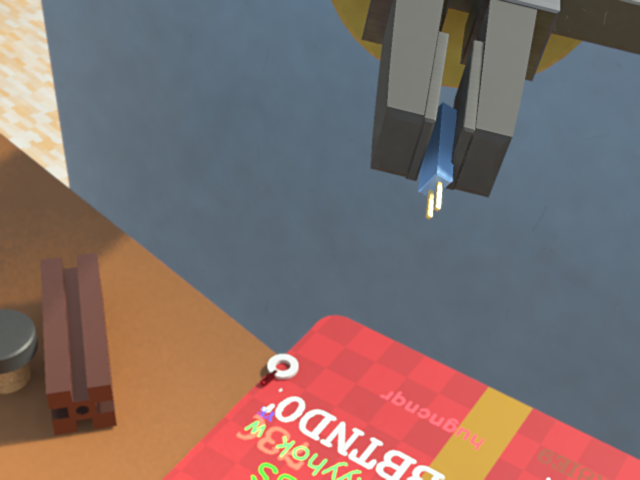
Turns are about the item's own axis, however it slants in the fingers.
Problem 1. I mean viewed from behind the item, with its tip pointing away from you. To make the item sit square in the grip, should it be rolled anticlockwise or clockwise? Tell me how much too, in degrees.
Clockwise, 22°
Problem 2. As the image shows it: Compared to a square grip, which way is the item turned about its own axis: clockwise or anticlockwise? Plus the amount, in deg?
Clockwise, 22°
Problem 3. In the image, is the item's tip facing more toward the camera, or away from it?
Toward
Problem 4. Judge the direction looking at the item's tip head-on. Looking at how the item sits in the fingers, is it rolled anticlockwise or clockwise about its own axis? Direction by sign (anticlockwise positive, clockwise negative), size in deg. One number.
-22
